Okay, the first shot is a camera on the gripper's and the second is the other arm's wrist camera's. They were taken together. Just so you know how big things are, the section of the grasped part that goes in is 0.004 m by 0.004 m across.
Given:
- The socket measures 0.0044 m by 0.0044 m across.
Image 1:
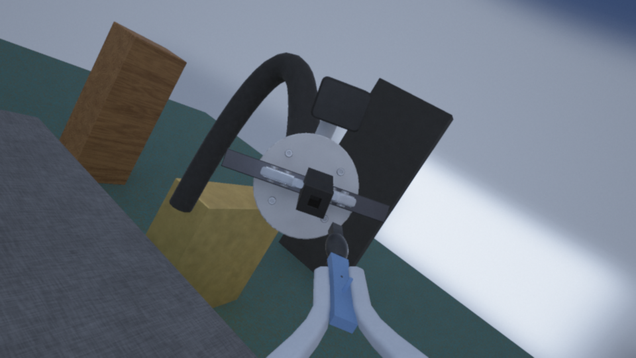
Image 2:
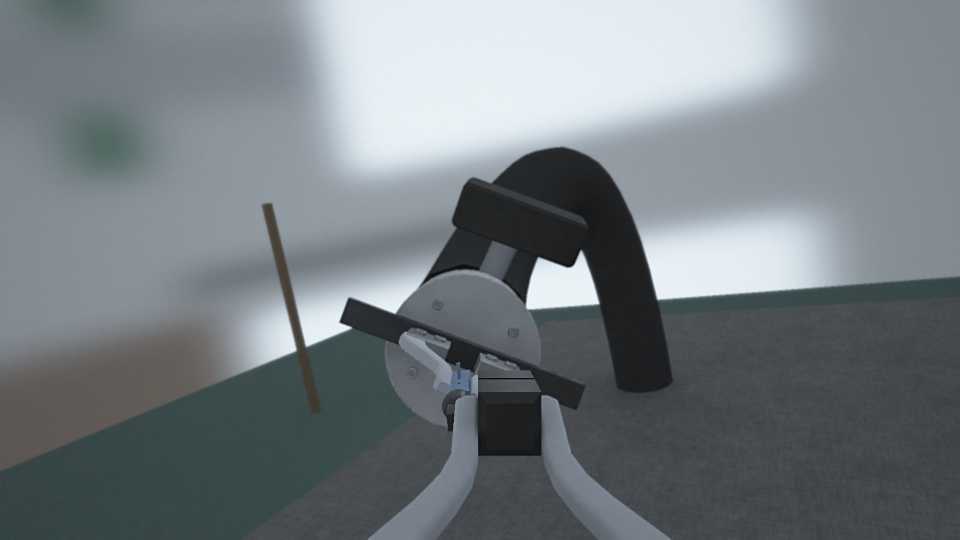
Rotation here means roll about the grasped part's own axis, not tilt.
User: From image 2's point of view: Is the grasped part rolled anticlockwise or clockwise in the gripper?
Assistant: Anticlockwise

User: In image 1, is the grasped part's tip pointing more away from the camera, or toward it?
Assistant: Away
